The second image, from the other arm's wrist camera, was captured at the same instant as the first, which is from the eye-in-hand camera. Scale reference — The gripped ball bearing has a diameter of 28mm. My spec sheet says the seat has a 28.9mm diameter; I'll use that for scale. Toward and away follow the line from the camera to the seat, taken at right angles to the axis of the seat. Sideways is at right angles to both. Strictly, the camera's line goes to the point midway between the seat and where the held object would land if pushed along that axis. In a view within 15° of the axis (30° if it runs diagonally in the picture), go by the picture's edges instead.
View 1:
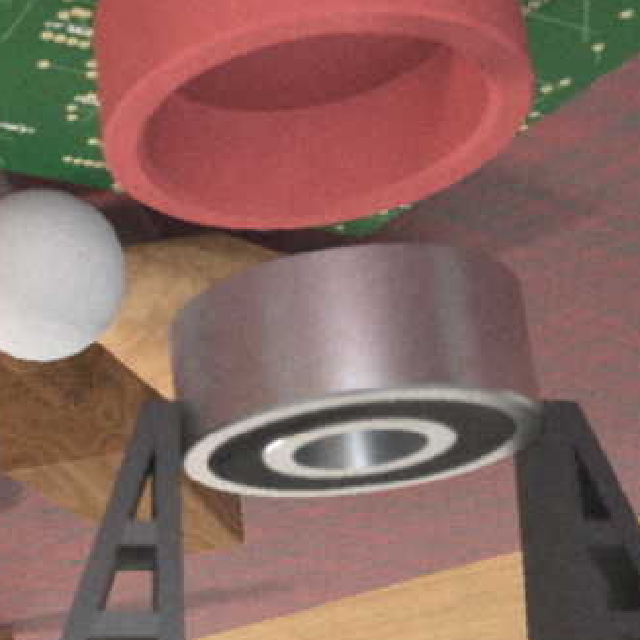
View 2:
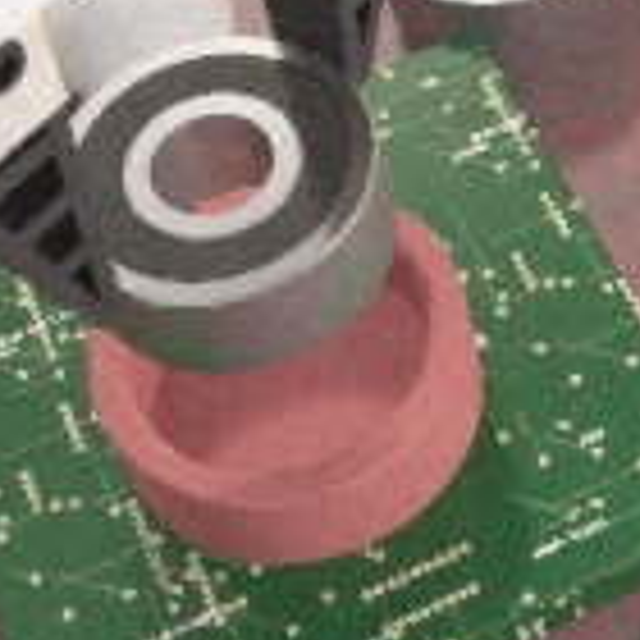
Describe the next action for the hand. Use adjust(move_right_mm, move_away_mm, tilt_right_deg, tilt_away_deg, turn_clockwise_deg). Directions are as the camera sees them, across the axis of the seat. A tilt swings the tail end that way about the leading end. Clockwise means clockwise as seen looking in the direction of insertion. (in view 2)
adjust(-0.1, 0.1, 0, 0, 0)
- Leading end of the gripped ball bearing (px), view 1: (341, 318)
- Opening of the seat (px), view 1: (315, 135)
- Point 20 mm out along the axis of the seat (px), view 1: (346, 356)
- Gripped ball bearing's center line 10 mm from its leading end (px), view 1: (357, 436)
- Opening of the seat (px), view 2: (277, 334)
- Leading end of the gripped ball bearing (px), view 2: (240, 236)
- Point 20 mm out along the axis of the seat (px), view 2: (231, 216)
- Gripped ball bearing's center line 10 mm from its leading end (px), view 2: (214, 171)
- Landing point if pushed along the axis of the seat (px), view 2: (278, 335)
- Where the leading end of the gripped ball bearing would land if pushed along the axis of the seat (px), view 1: (316, 135)
